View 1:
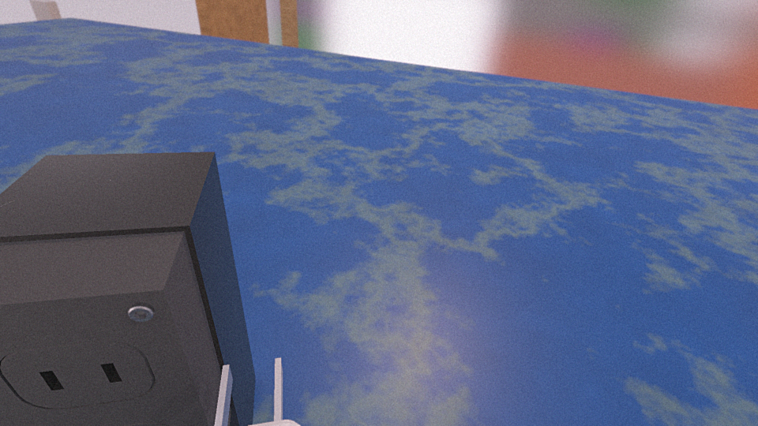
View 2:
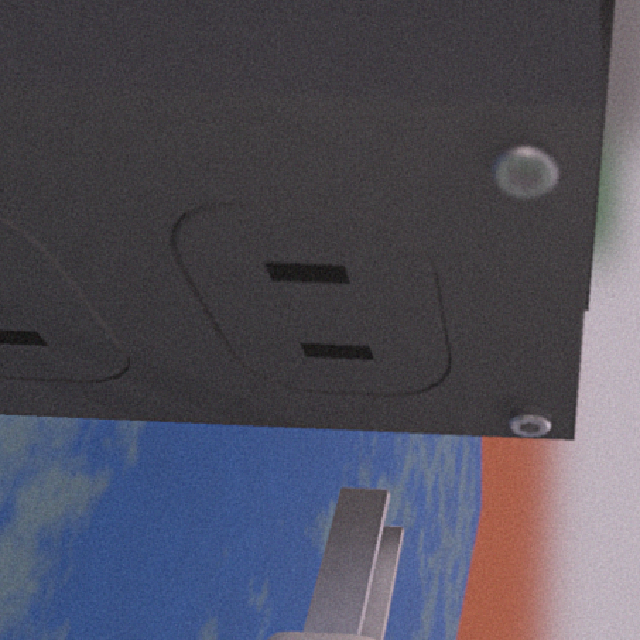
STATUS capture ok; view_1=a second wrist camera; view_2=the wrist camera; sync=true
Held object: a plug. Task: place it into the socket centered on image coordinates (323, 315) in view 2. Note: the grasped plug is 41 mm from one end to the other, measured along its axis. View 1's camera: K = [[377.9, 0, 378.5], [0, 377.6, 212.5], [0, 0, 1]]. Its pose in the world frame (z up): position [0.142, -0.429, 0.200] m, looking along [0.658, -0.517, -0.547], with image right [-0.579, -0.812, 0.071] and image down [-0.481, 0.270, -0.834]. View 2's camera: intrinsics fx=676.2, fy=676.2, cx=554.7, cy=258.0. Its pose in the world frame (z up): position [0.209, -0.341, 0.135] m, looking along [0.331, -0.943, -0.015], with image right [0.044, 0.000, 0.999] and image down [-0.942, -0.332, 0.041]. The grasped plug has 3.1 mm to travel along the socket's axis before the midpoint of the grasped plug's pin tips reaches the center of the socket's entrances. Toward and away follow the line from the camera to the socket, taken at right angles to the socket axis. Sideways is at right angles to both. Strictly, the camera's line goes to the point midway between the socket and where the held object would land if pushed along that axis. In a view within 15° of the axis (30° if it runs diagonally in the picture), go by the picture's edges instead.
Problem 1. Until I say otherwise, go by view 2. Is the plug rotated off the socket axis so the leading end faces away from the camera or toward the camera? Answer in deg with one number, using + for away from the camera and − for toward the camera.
0
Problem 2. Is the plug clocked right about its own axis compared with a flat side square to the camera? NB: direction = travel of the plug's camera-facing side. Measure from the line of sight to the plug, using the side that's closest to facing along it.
no
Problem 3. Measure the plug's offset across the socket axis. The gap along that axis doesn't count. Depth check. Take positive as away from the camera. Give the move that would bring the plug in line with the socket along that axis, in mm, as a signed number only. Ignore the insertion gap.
-38.4
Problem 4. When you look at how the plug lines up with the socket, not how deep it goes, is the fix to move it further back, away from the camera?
No
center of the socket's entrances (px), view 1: x=82, y=376
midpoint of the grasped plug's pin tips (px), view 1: x=253, y=367
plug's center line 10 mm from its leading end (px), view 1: x=251, y=404
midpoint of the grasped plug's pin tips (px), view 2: x=374, y=508
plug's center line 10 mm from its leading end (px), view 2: x=357, y=583
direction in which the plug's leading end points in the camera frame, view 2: [0.04, -0.73, 0.68]
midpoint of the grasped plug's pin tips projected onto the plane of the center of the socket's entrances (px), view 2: x=379, y=486
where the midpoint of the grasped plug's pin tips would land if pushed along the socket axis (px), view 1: x=254, y=357
